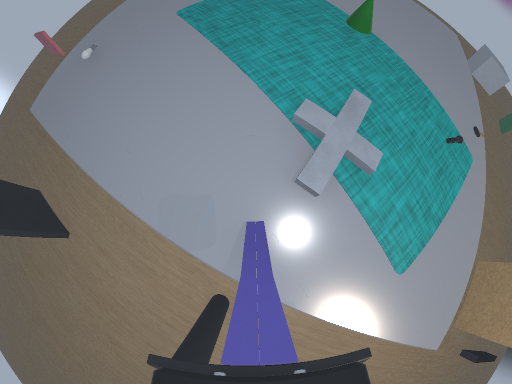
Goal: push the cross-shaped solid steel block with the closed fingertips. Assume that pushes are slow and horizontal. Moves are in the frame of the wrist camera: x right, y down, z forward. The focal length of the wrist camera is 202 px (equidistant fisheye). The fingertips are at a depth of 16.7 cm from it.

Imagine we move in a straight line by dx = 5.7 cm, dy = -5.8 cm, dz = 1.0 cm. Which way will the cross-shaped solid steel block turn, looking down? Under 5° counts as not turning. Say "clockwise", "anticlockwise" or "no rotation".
no rotation
